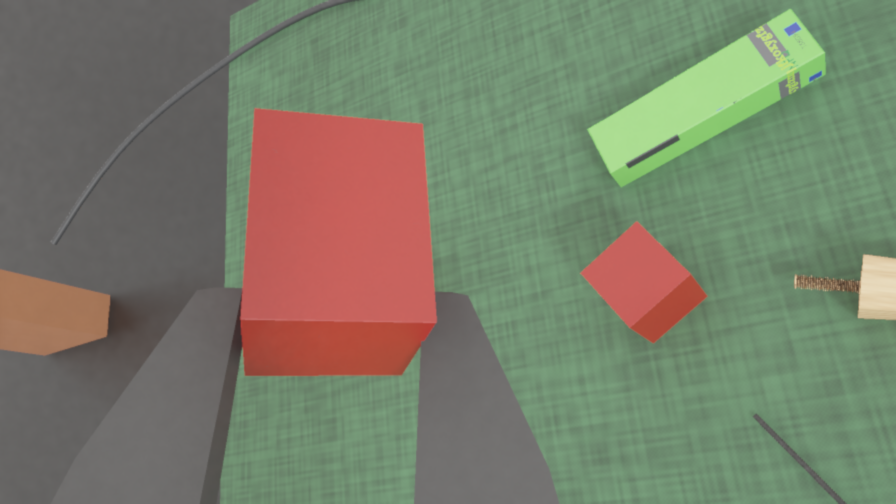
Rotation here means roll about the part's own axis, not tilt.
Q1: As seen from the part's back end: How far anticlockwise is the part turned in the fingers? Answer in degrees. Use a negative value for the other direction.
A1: -14
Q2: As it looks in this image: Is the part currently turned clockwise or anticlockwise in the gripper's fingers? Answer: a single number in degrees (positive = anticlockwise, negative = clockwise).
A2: -14
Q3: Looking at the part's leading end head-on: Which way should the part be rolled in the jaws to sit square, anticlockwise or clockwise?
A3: Clockwise
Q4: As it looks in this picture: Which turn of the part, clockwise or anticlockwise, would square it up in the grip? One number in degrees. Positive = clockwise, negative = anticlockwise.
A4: -14
